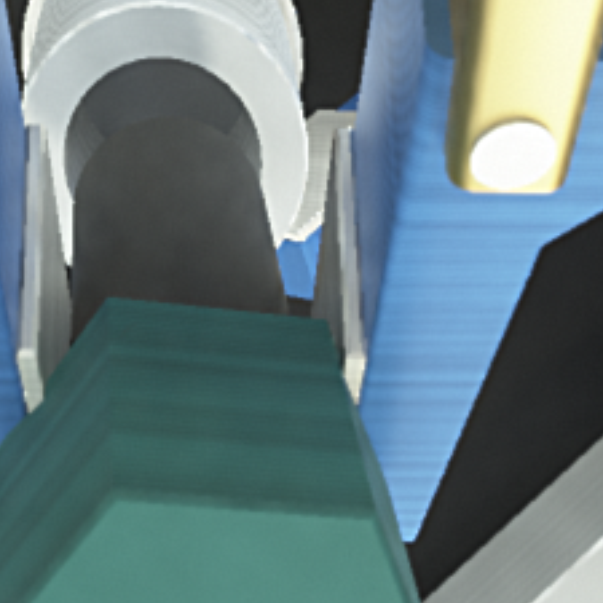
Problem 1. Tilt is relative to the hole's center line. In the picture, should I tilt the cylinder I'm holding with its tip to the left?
No
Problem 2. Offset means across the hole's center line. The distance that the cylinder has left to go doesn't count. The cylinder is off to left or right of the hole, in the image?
Right
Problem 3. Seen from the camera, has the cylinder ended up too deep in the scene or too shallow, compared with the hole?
Too deep
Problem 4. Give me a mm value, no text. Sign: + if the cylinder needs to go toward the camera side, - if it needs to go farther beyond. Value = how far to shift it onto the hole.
1.8
